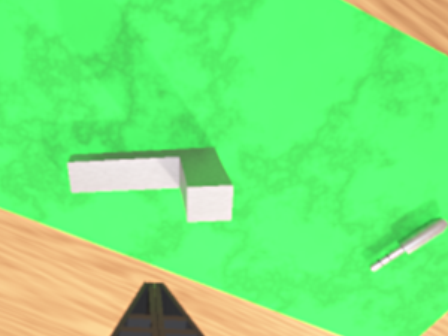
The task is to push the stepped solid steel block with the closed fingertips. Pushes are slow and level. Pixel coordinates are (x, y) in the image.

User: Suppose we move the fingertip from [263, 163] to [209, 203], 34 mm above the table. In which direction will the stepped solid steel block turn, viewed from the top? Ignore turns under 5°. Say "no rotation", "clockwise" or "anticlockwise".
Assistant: clockwise
